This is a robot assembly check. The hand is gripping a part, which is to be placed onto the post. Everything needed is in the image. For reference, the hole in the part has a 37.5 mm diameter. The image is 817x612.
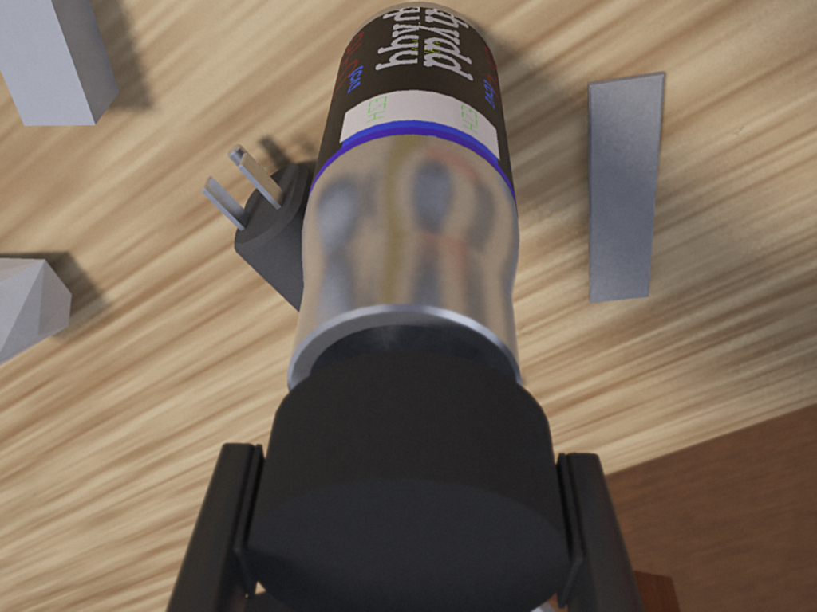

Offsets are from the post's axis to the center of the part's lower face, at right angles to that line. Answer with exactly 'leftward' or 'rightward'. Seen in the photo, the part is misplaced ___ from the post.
rightward
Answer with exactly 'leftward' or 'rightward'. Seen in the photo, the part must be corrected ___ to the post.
leftward
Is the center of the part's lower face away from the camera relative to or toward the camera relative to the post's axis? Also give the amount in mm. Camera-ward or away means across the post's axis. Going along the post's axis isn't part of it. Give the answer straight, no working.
away, 2 mm
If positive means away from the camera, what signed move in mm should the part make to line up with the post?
-2 mm
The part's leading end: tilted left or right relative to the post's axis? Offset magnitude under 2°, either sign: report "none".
none
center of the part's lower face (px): [410, 444]
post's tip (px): [403, 393]
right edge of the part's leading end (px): [549, 450]
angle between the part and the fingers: 1°
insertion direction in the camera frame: [0.03, -0.68, 0.73]
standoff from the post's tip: 8 mm
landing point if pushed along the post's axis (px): [412, 404]
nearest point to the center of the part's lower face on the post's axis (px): [401, 434]
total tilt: 0°
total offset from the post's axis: 3 mm
